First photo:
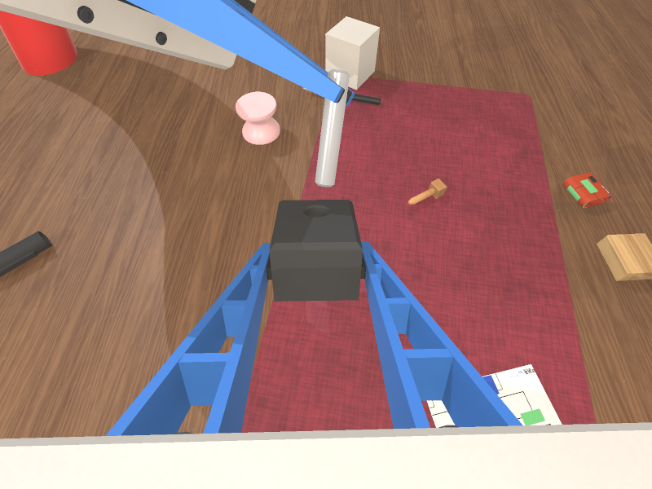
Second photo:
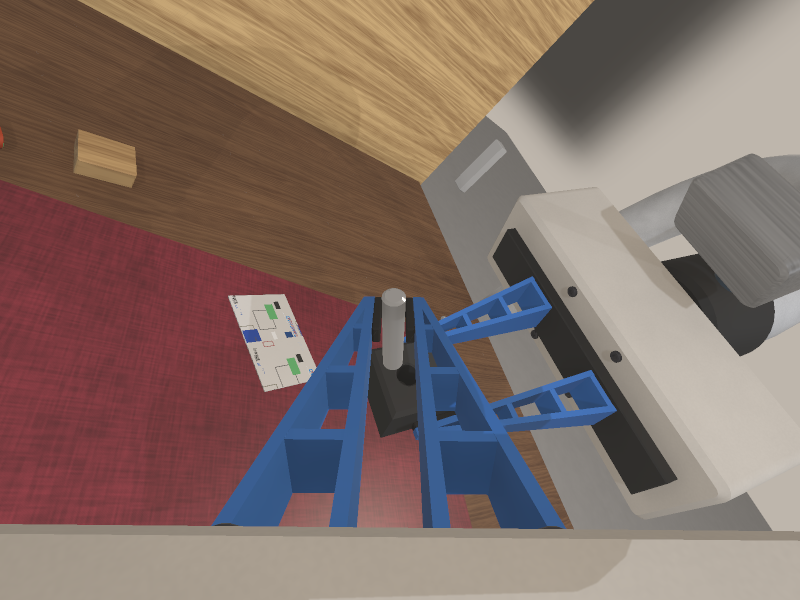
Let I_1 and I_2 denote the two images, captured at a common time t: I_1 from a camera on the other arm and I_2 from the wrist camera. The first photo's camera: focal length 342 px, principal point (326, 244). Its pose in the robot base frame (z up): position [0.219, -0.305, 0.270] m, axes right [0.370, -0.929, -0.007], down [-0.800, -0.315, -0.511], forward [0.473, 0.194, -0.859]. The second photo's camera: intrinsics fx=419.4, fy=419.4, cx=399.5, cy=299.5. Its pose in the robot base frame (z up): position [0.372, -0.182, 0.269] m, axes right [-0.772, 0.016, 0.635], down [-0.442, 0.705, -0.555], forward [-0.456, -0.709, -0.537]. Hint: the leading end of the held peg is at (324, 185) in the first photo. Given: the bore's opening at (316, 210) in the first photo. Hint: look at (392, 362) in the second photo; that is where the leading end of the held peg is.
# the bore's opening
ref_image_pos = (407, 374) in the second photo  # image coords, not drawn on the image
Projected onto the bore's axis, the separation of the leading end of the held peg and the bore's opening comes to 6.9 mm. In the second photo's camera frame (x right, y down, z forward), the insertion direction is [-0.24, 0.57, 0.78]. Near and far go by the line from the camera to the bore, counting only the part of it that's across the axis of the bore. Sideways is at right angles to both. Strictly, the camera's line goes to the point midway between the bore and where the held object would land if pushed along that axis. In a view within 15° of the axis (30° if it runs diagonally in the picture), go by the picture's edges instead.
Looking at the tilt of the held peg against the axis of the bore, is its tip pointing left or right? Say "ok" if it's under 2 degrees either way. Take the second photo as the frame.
Right
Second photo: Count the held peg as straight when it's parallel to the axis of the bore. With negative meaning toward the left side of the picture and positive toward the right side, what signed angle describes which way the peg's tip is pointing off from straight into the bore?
+13°
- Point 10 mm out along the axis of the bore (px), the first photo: (316, 184)
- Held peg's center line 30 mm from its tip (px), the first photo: (336, 96)
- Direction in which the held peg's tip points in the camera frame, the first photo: [-0.13, 0.92, 0.36]
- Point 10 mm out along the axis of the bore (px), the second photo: (414, 362)
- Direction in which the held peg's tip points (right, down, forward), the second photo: [-0.02, 0.64, 0.77]
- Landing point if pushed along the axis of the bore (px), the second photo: (388, 371)
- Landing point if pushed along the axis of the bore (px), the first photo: (324, 202)
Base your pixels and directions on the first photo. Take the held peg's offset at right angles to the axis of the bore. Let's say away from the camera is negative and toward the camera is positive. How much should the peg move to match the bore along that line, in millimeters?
+6.9 mm
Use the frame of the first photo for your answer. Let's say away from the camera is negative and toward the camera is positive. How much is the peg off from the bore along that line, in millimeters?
-6.9 mm
